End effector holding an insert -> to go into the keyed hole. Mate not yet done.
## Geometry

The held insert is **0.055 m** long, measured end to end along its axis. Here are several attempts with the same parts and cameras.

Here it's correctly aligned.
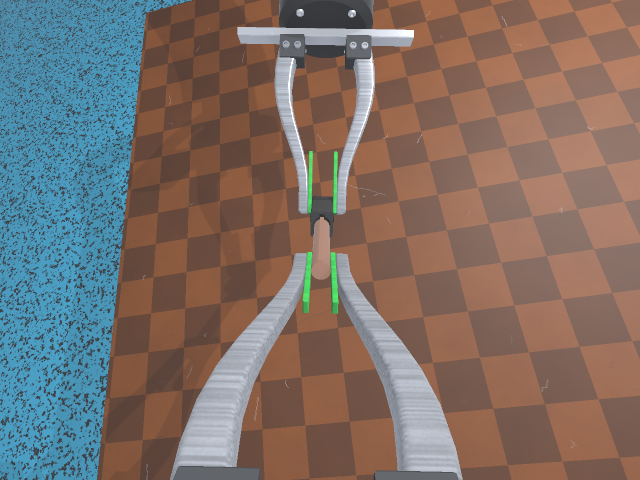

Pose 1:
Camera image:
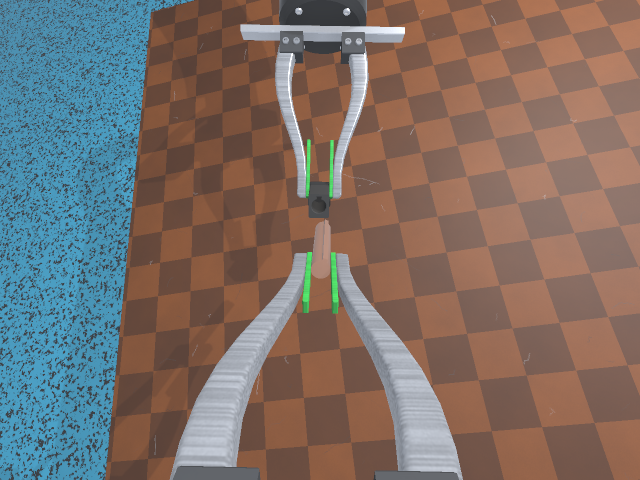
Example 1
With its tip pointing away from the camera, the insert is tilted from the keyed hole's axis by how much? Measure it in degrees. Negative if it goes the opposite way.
2
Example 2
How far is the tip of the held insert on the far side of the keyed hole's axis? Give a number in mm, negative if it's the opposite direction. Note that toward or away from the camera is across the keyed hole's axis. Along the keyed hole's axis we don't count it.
6
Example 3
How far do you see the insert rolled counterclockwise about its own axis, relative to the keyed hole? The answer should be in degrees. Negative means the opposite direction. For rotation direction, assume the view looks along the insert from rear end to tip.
-21
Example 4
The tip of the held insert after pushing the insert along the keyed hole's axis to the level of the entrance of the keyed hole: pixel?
[323, 215]
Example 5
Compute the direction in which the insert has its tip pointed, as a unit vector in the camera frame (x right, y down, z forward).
[0.03, -0.38, 0.92]

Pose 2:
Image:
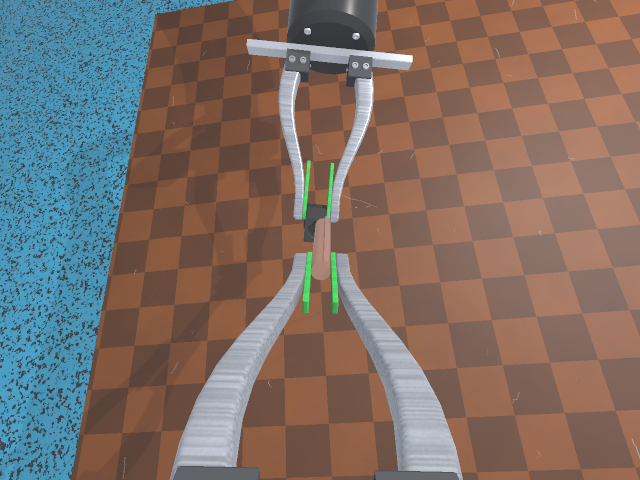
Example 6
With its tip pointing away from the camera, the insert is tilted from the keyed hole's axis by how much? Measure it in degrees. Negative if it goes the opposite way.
-2
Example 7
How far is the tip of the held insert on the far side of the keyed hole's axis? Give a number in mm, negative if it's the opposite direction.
-8
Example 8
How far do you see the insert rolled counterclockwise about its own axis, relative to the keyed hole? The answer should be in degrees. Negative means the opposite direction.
-20
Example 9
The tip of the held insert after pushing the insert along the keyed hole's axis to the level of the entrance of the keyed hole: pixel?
[323, 219]
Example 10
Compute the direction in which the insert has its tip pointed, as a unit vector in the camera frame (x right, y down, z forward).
[0.03, -0.43, 0.90]

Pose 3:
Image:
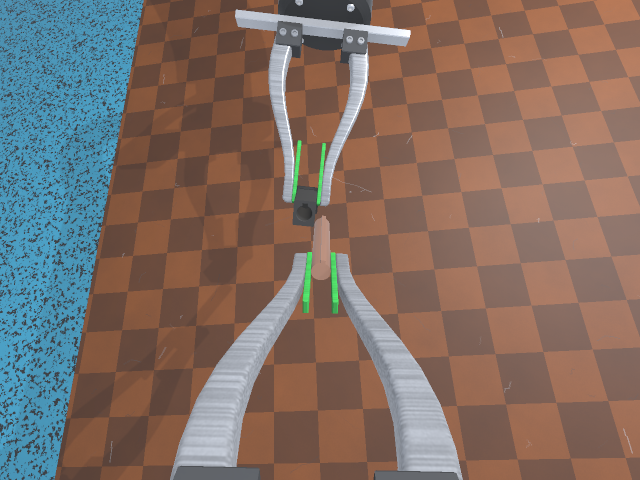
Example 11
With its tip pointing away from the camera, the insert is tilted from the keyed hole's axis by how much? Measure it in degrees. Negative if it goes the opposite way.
-1
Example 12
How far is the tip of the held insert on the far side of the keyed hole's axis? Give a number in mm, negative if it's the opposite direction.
3
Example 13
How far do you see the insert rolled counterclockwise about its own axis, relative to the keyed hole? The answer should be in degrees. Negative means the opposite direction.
-5
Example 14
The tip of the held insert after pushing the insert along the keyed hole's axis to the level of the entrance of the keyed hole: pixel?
[322, 220]
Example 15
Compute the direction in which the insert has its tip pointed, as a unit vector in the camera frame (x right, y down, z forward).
[0.02, -0.44, 0.90]

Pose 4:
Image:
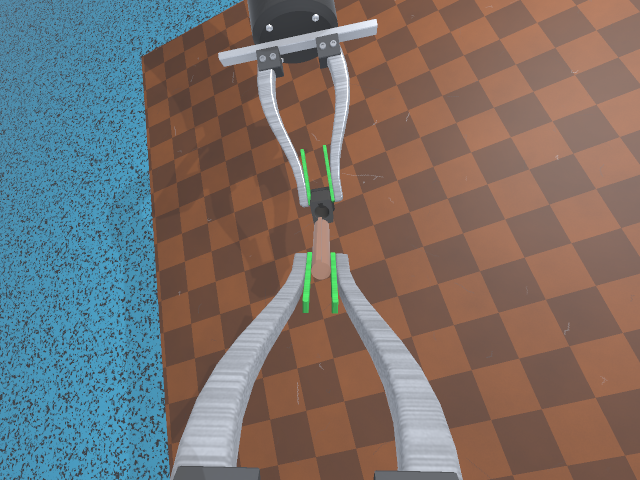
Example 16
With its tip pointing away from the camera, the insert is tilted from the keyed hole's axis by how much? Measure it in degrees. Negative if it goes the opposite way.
0
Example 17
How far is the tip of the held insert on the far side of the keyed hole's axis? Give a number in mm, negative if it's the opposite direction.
0
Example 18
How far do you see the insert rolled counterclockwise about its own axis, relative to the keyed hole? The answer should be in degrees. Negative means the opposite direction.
0
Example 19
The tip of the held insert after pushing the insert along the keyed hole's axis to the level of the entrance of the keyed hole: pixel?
[321, 212]
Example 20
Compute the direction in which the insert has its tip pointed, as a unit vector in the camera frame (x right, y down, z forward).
[0.01, -0.42, 0.91]

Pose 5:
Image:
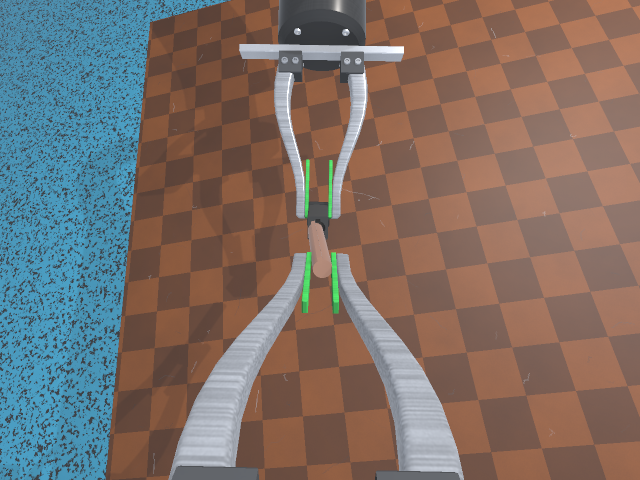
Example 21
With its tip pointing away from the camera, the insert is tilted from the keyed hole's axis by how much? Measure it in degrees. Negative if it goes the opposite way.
4
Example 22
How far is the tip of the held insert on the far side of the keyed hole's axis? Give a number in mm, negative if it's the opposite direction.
-6
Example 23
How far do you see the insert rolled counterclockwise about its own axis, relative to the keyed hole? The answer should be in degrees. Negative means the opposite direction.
16
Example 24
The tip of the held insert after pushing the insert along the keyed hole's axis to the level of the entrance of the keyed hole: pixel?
[315, 219]
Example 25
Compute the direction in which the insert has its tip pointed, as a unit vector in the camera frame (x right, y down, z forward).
[-0.08, -0.36, 0.93]

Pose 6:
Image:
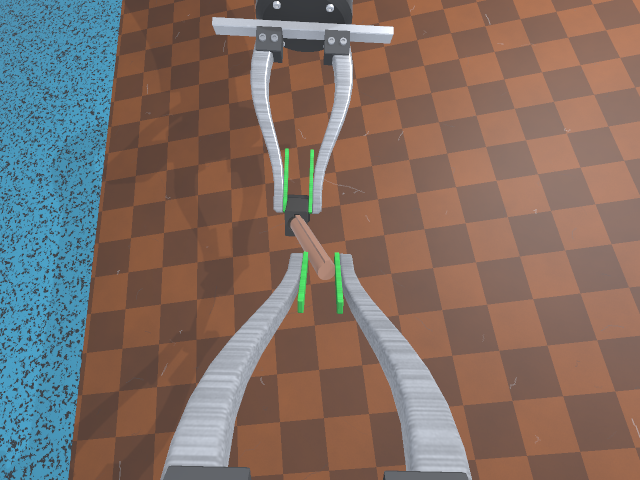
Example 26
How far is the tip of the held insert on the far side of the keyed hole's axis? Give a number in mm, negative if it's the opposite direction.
-1
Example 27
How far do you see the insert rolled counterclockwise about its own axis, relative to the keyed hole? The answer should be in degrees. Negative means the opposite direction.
2
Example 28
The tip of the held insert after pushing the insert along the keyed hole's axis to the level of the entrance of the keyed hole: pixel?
[297, 222]
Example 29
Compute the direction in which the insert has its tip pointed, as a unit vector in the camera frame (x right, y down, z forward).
[-0.31, -0.45, 0.84]

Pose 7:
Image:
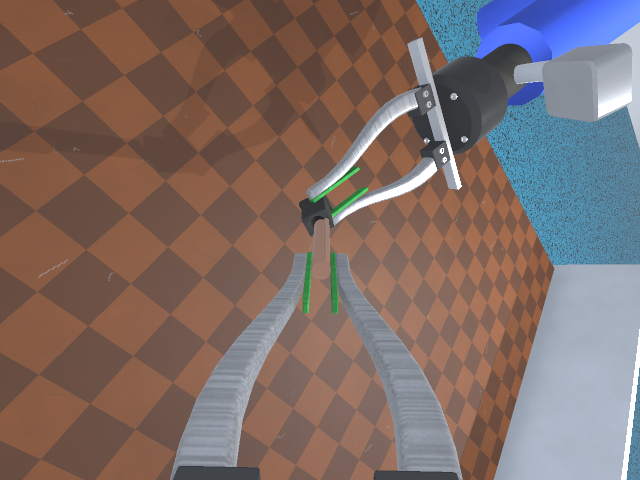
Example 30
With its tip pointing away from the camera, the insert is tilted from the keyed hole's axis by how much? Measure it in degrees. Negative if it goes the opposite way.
5
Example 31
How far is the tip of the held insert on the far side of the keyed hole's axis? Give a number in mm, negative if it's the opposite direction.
-1
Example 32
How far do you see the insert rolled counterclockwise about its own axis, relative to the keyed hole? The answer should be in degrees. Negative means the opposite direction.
33
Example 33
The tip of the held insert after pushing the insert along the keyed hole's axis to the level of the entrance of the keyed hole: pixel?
[321, 222]
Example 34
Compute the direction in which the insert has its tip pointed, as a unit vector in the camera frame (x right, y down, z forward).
[0.01, -0.42, 0.91]
